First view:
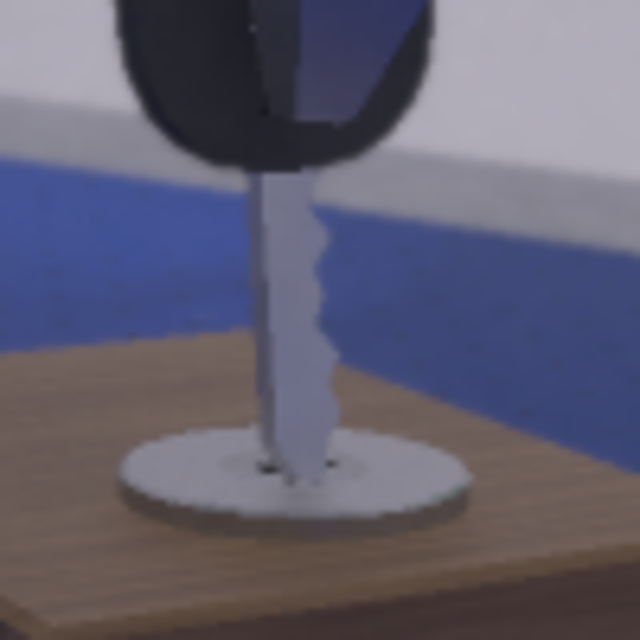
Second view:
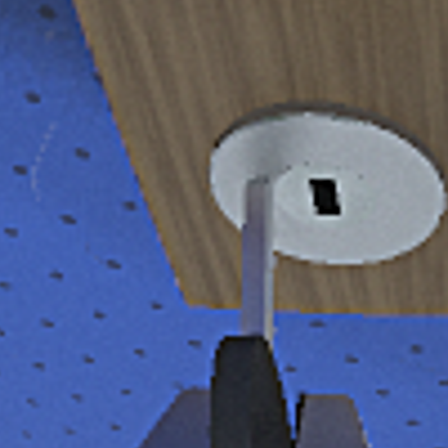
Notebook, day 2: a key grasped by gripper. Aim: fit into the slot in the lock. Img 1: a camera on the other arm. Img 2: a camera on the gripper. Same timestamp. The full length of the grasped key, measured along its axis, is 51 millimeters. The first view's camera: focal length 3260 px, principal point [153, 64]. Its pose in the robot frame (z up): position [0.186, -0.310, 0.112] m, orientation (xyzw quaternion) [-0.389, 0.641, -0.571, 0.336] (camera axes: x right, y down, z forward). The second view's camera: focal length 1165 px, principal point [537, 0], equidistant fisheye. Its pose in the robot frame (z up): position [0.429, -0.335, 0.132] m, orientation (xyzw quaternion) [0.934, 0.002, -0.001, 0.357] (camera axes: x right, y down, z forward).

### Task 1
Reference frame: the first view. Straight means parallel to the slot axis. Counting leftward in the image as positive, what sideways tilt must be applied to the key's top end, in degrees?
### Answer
-4°
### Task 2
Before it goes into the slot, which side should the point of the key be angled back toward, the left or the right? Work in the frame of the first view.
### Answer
It should be angled back toward the left.
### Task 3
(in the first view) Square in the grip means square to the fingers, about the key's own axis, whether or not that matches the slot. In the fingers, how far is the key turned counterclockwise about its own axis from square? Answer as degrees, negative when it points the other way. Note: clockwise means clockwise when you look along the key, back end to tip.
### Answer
0
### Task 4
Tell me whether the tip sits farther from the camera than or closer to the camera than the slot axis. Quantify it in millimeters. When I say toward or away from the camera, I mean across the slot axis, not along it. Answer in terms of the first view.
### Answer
Closer, 7.7 mm
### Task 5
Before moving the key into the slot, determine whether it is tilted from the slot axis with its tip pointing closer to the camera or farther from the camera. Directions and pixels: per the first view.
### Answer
Closer
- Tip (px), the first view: [305, 481]
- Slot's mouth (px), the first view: [293, 466]
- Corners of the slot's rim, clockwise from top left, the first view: [248, 466], [319, 458], [339, 466], [267, 475]
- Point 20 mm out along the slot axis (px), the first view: [298, 218]
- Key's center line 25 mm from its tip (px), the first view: [286, 158]
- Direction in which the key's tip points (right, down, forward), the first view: [0.06, 1.00, 0.00]
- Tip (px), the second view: [260, 182]
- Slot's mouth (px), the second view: [325, 196]
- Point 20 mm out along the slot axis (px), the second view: [303, 342]
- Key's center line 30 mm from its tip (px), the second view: [258, 412]
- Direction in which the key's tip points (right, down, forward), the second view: [-0.14, -0.66, 0.74]
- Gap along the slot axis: 0.8 mm
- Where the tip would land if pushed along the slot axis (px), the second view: [261, 177]
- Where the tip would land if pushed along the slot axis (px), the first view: [305, 491]
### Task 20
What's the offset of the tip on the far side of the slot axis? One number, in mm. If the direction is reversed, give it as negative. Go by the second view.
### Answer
-1.3
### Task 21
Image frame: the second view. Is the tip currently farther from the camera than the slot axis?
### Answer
No
